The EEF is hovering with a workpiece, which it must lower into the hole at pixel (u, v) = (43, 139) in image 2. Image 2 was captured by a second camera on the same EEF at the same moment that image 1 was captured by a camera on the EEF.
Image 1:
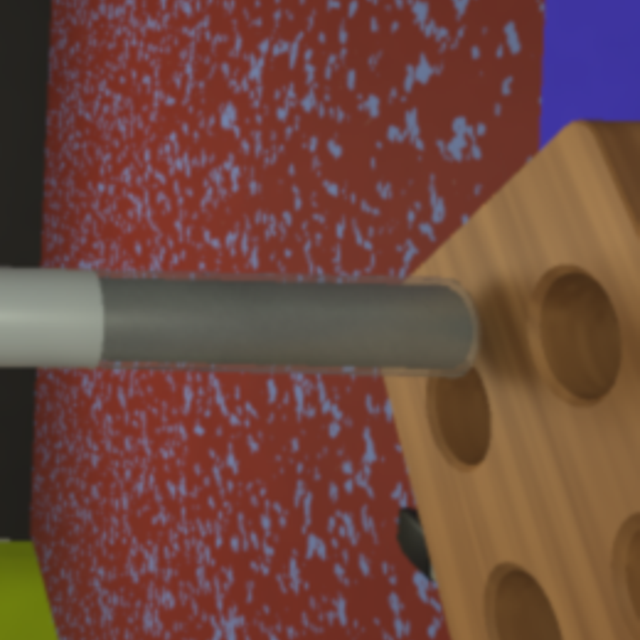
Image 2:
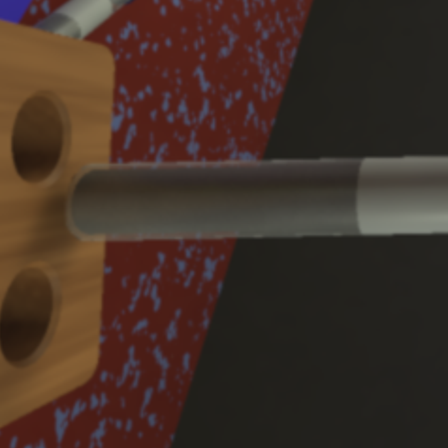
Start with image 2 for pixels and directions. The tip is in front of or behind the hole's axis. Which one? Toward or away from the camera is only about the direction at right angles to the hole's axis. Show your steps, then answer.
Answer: Image 2: tip at [83, 202], hole at [43, 139]
Image 1: tip at [456, 327], hole at [456, 410]
Let g be the gap along the axis, d the offset away from image 2's camera, and s the offset downward in image 2
s ≈ 12.7 mm
In image 2 it looks 7.5 mm out along the axis: 0.86 g + 0.51 d - 0.02 s = 7.5
In image 1 it looks -12.8 mm across the axis (down is positive): -0.95 d - 0.3 s = -12.8
Solving: g = 3.4 mm, d = 9.5 mm
Answer: behind
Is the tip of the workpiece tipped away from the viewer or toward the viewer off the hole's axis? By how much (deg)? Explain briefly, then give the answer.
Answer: Tip at [83, 202]
50 mm back along its center line: [330, 196]
If it were straight, that would be at [330, 196]
The difference has a component of 0.0 px toward the viewer
At about 1.22 px/mm, that's 0.0 / 1.22 = 0.0 mm
Its rear end leans asin(0.0 / 50) = 0° that way
Answer: 0°
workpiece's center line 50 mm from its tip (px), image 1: [137, 319]
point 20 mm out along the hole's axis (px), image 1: [332, 407]
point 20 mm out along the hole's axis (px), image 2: [147, 137]
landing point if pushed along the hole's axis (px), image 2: [66, 202]
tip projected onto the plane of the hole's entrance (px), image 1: [478, 327]
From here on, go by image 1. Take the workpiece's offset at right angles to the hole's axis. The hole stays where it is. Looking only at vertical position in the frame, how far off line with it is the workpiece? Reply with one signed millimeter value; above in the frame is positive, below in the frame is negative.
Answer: +13.1 mm
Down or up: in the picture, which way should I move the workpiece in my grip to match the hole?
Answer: down
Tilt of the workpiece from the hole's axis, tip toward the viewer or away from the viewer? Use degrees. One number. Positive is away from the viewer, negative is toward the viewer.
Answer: 0
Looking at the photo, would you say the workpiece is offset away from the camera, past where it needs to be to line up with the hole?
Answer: No
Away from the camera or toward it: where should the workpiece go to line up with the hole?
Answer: Away from it
